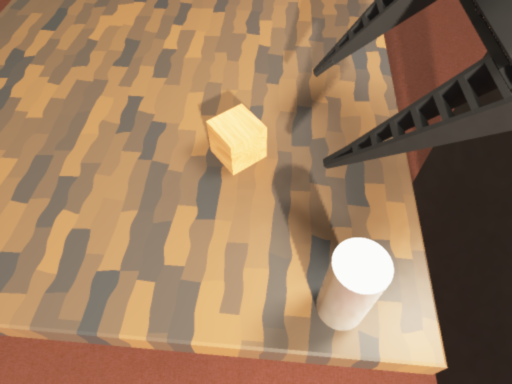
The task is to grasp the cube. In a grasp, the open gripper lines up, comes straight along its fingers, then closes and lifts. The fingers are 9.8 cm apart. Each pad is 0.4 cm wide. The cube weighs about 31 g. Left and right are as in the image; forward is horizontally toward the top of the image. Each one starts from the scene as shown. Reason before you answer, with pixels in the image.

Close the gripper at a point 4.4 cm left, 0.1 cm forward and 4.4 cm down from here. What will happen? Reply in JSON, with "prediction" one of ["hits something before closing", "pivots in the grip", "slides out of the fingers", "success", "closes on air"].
Open fingertips: (264, 193) and (265, 112)
Their height above the table: 0.8 cm
Way in: clear.
The fingers overlap it by 0.3 cm from their tips.
They meet a corner or a slope.
That's too steep for friction to hold.
Answer: {"prediction": "slides out of the fingers"}

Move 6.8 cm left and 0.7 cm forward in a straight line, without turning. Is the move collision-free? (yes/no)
Path of the gripper's tip: (319, 114) to (237, 109)
Height above the table: 5.2 cm to 5.2 cm
Nothing is in the way.
Answer: yes

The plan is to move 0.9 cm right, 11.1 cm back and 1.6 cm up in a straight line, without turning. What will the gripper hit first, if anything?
Path of the gripper's tip: (319, 114) to (355, 221)
Height above the table: 5.2 cm to 6.8 cm
After 6.7 cm, a finger hits the solid steel cylinder at (364, 239).
Answer: The solid steel cylinder

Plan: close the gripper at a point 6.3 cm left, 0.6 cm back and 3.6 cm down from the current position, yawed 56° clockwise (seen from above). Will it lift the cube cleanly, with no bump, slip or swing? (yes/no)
Open fingertips: (195, 174) and (288, 127)
Their height above the table: 1.6 cm
Way in: clear.
The fingers overlap it by 1.3 cm from their tips.
Width at the pads: 3.7 cm
Once gripped, the pads press on it head-on.
Weight: about 31 g
Center of mass: (237, 139)
The pads can hold that.
Answer: yes

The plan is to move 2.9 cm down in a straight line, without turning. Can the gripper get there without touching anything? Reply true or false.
Path of the gripper's tip: (319, 114) to (315, 138)
Height above the table: 5.2 cm to 2.3 cm
Nothing is in the way.
Answer: true

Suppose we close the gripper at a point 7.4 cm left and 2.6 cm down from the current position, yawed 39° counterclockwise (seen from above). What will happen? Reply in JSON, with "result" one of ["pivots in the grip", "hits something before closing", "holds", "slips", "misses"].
Open fingertips: (200, 107) and (265, 171)
Their height above the table: 2.6 cm
Way in: clear.
The fingers overlap it by 1.8 cm from their tips.
Width at the pads: 3.7 cm
Once gripped, the pads press on it head-on.
Weight: about 31 g
Center of mass: (237, 139)
The pads can hold that.
Answer: {"result": "holds"}

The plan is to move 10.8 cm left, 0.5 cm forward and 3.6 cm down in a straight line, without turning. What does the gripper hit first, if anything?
Path of the gripper's tip: (319, 114) to (194, 140)
Height above the table: 5.2 cm to 1.6 cm
Nothing is in the way.
Answer: Nothing

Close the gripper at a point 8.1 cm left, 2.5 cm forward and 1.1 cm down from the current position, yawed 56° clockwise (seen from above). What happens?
Open fingertips: (172, 126) and (268, 84)
Their height above the table: 4.1 cm
Way in: clear.
Between the pads: nothing. They close 0.4 cm to the side of it.
Answer: The fingers miss it, and close on air.
